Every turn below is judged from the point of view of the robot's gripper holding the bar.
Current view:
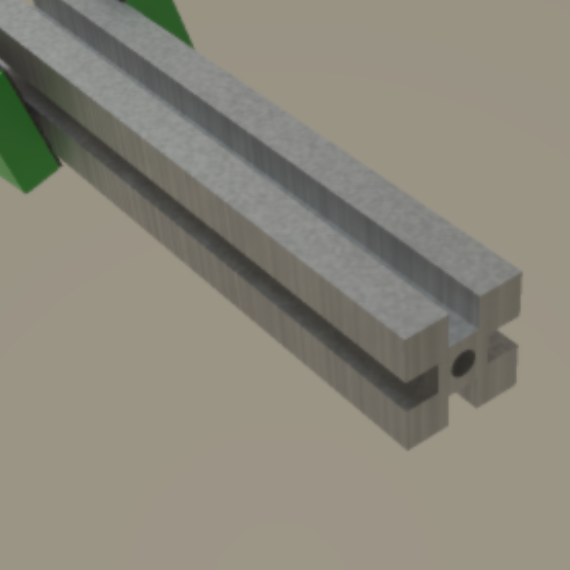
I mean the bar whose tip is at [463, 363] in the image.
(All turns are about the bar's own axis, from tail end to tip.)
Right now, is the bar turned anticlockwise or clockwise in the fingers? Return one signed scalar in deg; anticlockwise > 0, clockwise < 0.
14
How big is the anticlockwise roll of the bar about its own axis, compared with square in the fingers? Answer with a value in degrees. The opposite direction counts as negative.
14
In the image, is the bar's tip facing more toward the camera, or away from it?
toward
